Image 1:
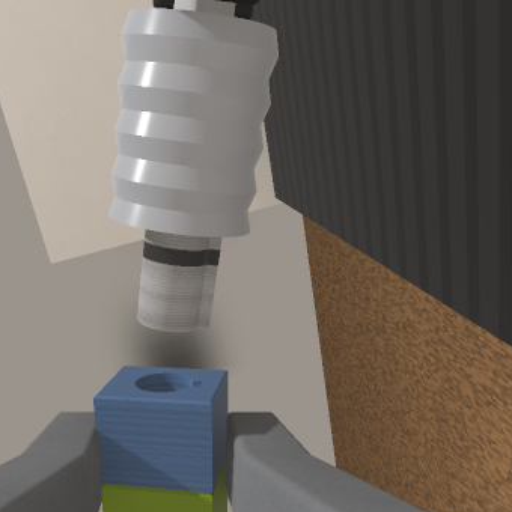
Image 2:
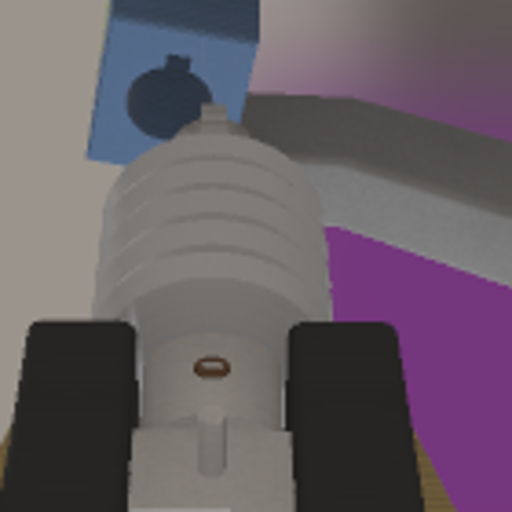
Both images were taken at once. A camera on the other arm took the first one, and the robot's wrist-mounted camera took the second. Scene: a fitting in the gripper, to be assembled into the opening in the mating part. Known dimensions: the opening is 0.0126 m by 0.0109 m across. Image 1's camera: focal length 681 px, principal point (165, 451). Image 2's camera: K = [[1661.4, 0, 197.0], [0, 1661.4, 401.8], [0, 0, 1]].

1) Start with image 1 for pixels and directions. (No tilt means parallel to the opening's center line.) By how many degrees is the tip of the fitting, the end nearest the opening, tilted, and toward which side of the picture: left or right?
8.4° to the left
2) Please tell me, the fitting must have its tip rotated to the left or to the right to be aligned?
To the right.
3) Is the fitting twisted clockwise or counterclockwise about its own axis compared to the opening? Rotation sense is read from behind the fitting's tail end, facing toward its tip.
counterclockwise
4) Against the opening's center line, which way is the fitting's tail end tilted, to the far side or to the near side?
near side
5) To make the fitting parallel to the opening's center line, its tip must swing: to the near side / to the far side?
near side
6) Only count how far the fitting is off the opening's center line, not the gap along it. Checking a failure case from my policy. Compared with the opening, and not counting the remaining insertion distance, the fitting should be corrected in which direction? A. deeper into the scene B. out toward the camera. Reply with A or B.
A
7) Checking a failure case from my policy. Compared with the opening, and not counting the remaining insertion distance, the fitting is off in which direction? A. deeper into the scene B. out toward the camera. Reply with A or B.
B
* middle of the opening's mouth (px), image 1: (163, 382)
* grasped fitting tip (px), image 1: (167, 322)
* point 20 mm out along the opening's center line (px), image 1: (159, 273)
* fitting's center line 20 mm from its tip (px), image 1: (182, 200)
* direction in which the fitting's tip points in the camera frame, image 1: [-0.11, 0.89, 0.45]
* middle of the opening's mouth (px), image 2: (169, 104)
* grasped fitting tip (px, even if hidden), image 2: (213, 156)
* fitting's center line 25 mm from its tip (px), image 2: (212, 266)
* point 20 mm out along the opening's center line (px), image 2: (161, 203)
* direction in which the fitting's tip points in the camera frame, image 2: [0.01, -0.59, 0.81]
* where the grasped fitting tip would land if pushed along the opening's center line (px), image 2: (216, 94)
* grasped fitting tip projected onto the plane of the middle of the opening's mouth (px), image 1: (170, 392)
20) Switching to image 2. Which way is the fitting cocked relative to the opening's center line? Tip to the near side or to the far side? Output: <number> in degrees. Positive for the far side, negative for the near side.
8.5
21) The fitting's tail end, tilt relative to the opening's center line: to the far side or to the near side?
near side
